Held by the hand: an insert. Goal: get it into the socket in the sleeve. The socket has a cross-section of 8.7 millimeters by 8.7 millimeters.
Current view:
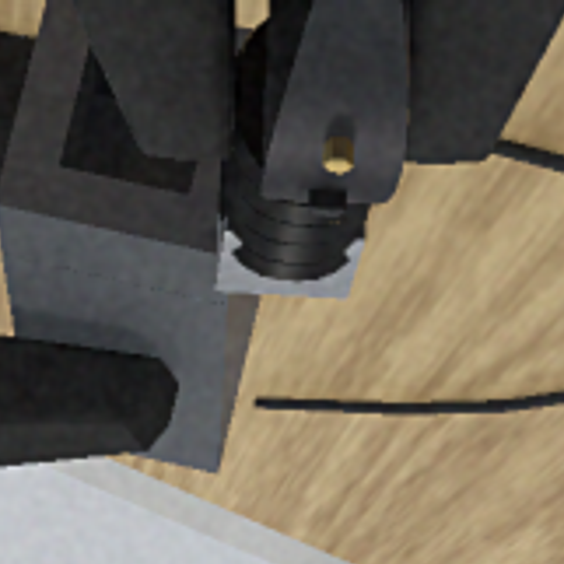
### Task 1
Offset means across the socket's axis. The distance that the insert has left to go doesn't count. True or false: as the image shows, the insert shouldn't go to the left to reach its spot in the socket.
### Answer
False

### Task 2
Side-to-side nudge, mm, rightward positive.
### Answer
-10 mm

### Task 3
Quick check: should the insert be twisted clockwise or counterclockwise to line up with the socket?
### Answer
clockwise

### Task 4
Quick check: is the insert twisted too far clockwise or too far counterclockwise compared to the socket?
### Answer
counterclockwise

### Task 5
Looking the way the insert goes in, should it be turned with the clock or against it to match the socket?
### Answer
With it

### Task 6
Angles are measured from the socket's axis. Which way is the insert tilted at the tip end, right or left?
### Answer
Left

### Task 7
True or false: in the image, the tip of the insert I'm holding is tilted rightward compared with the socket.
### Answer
False

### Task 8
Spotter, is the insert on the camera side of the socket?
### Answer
Yes

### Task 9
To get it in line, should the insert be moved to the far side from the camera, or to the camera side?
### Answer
To the far side from the camera, 8 mm.
